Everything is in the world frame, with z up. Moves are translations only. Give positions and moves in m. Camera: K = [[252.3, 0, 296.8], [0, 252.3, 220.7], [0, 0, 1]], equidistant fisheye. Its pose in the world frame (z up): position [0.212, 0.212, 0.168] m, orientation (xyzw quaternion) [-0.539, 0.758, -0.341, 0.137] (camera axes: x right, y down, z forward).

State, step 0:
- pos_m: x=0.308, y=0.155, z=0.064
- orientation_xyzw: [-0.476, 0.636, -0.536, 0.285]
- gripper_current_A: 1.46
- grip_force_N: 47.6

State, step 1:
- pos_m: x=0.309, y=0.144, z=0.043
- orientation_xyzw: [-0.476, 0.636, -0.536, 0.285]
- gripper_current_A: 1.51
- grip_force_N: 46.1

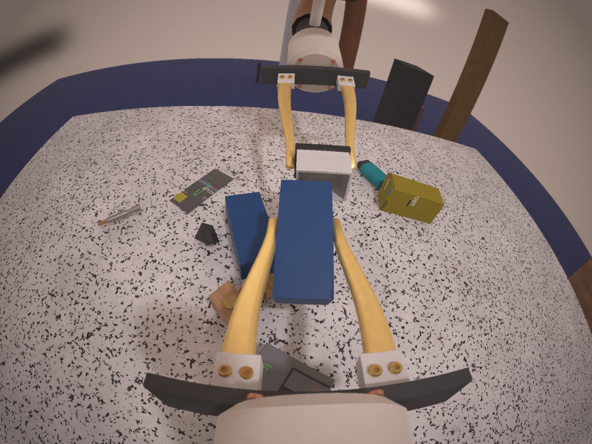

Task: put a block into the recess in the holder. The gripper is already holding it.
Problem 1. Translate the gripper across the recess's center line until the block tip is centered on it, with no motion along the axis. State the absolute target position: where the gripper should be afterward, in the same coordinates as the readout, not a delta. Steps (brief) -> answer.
Now at x=0.309, y=0.144, z=0.043
Move by x=-0.005, y=-0.011, z=0.002
x: 0.309 - 0.005 = 0.304
y: 0.144 - 0.011 = 0.133
z: 0.043 + 0.002 = 0.045
=> x=0.304, y=0.133, z=0.045

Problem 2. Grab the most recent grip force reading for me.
46.1 N

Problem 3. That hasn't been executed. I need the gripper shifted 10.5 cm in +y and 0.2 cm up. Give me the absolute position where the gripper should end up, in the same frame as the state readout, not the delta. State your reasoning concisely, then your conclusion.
Now at x=0.309, y=0.144, z=0.043
Move by x=0.000, y=0.105, z=0.002
x: 0.309 + 0.000 = 0.309
y: 0.144 + 0.105 = 0.249
z: 0.043 + 0.002 = 0.045
=> x=0.309, y=0.249, z=0.045
